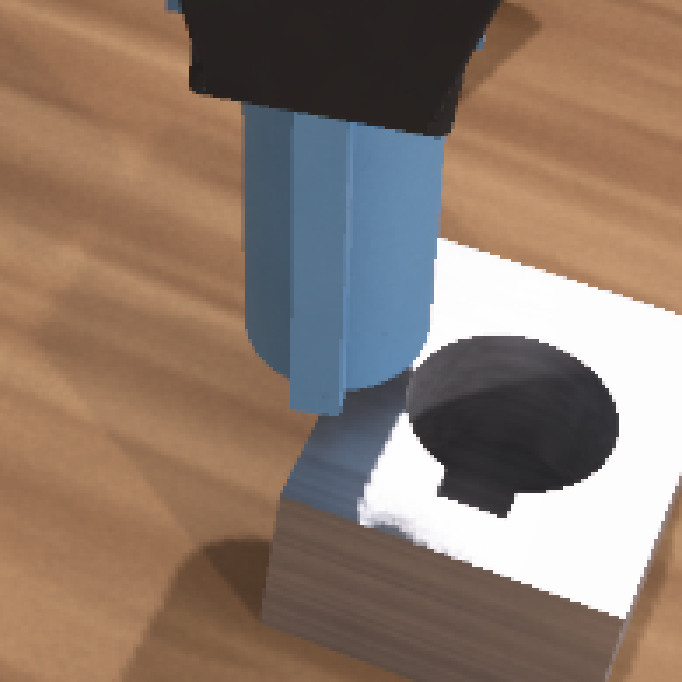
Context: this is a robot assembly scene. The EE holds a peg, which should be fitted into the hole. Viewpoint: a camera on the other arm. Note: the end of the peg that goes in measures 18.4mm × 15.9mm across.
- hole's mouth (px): x=511, y=411
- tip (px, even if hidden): x=337, y=322
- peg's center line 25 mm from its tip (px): x=343, y=129
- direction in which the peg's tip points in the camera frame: [0.13, 0.61, 0.78]
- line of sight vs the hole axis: 42.1 degrees
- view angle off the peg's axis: 37.9 degrees
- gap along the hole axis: 2.6 mm
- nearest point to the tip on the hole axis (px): x=517, y=391
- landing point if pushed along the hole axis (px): x=334, y=342
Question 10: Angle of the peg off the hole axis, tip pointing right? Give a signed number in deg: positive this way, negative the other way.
4.5
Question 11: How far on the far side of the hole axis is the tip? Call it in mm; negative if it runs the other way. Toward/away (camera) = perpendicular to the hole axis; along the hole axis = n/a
3.8
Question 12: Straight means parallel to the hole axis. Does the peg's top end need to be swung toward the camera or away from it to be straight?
The top end needs to be swung away from the camera.
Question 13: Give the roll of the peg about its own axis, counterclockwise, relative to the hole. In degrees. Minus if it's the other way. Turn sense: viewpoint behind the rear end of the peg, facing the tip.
9.6
